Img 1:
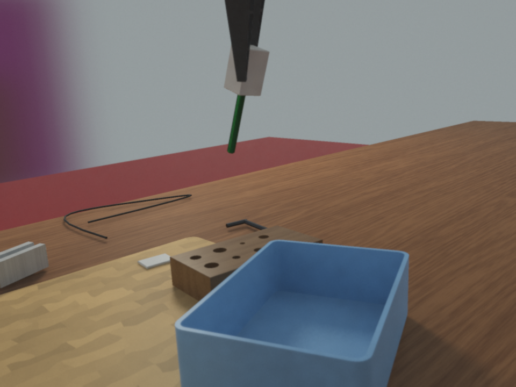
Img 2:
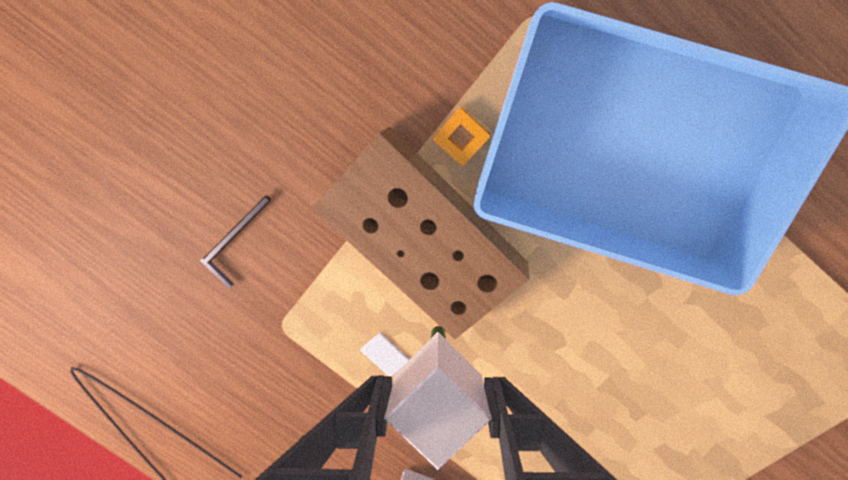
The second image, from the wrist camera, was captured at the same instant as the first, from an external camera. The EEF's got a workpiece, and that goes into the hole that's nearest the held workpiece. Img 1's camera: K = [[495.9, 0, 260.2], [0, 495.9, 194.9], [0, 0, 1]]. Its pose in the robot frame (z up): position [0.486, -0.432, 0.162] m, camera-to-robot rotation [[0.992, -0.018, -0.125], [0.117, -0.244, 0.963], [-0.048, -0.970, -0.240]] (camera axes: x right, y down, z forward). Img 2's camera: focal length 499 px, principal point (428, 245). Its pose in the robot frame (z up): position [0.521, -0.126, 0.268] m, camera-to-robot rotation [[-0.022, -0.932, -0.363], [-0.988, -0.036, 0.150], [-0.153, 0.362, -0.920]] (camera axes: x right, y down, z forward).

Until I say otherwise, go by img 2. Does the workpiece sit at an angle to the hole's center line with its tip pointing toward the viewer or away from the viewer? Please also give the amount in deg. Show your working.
If it were straight, the workpiece would be seen about 32° from end-on
It's seen about 16° from end-on
Its back end leans 32 - 16 = 16° toward the viewer, so its tip points away from the viewer
Final answer: away, 16 degrees
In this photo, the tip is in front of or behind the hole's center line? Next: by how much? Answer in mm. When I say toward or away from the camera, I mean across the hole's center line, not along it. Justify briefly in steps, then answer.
Img 2: tip at (438, 332), hole at (458, 255)
Img 1: tip at (230, 152), hole at (236, 257)
Let g be the gap along the axis, d the offset away from img 2's camera, and s the offset to the right in img 2
s ≈ -0.1 mm
In img 2 it looks 29.1 mm out along the axis: 0.39 g + 0.92 d = 29.1
In img 1 it looks 70.7 mm out along the axis: 0.93 g + 0.14 d - 0.32 s = 70.7
Solving: g = 76.1 mm, d = -0.6 mm
Final answer: in front, 0.6 mm
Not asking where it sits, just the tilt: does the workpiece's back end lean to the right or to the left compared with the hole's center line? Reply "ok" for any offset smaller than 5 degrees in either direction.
ok
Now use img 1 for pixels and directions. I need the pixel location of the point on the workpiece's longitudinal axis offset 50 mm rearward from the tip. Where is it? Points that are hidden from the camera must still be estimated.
(244, 79)
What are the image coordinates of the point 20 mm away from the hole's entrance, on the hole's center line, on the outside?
(234, 230)
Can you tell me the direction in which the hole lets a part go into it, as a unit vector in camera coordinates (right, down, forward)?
[0.05, 0.97, 0.24]
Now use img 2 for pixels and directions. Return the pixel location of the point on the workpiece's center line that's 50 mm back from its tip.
(438, 384)
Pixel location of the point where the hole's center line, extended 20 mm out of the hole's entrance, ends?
(454, 272)
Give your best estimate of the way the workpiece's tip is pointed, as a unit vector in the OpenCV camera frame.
[0.02, -0.11, 0.99]
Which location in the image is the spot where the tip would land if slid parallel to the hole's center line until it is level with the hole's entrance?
(458, 254)
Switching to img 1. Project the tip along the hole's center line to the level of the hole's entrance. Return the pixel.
(237, 257)
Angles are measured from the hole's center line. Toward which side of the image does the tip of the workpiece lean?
Left
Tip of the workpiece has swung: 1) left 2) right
1
